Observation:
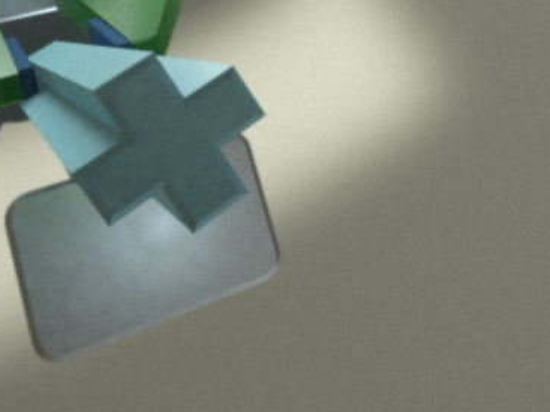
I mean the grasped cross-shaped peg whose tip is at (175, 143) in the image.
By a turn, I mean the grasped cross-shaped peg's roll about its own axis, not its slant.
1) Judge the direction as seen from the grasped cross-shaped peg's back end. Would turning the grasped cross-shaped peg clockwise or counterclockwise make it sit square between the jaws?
Counterclockwise
